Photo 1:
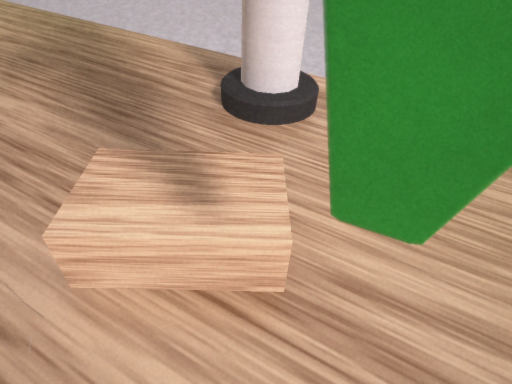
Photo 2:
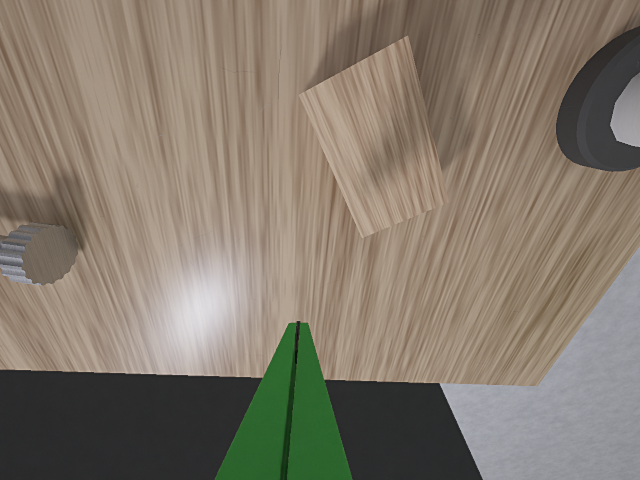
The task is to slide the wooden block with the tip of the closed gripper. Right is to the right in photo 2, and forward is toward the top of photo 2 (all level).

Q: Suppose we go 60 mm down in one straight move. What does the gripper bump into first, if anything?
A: Nothing
